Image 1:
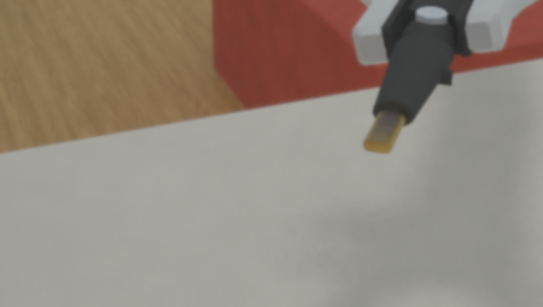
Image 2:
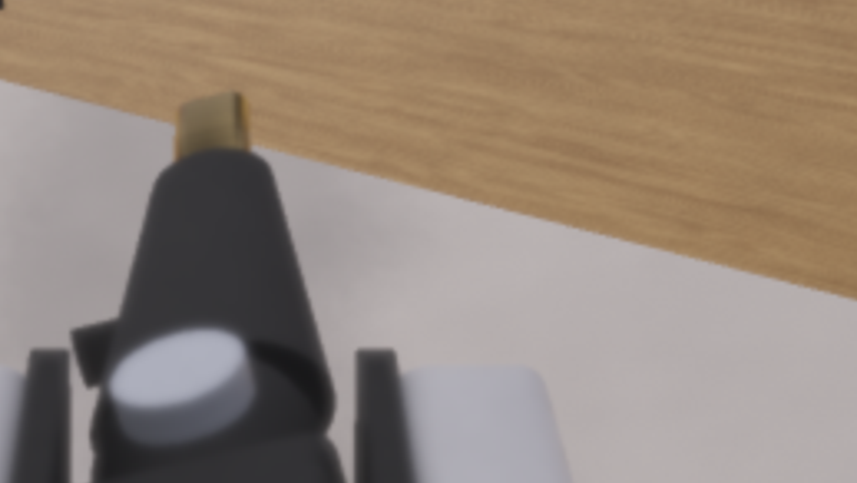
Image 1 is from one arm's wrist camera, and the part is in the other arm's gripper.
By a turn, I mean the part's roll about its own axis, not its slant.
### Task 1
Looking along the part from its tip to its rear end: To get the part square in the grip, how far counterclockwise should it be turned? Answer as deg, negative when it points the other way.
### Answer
15

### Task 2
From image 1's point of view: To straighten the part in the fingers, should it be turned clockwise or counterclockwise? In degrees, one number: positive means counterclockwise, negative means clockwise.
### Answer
15

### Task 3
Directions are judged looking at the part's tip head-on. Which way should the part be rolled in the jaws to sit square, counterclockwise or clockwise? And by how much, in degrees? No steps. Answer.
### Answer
15 deg counterclockwise

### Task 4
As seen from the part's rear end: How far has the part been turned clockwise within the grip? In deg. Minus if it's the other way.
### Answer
-15
